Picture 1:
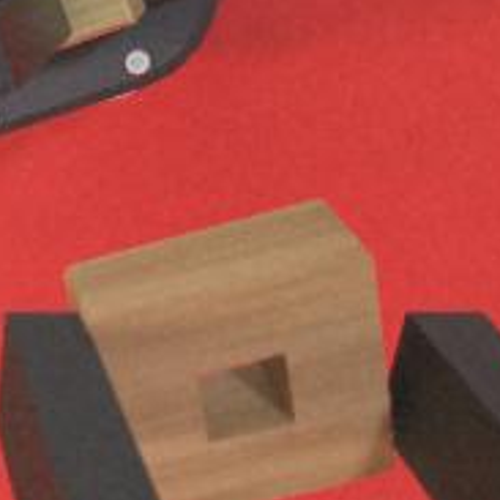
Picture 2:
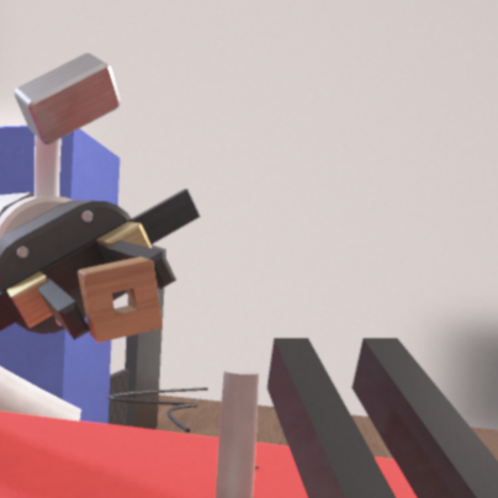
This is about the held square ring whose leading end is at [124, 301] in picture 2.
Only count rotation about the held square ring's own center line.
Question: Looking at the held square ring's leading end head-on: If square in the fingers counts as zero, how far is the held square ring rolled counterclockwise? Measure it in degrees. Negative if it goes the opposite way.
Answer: -18

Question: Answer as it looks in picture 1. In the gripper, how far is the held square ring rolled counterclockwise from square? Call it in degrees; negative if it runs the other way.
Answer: 18

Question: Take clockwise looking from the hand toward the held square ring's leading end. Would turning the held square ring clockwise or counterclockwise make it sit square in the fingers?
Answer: Clockwise
